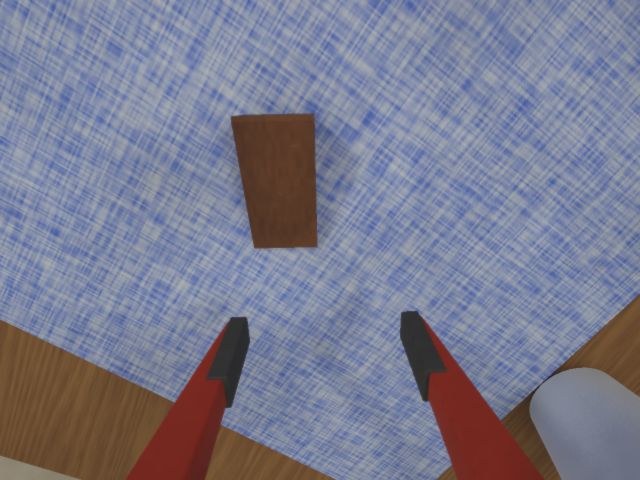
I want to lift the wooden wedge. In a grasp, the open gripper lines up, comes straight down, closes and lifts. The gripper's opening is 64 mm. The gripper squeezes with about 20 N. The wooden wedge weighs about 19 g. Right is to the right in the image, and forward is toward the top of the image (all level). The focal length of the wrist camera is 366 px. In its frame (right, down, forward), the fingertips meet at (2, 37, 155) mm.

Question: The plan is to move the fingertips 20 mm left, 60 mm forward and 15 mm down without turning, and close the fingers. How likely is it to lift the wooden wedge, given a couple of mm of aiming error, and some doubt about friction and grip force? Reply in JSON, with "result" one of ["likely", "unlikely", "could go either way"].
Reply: {"result": "unlikely"}

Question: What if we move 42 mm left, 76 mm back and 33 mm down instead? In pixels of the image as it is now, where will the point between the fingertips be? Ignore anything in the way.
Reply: (250, 407)

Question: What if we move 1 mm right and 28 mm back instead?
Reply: (327, 380)

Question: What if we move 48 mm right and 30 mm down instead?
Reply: (420, 292)

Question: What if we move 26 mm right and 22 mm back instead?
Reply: (382, 368)

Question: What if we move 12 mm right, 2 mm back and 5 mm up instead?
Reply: (354, 337)

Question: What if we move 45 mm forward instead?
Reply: (325, 225)
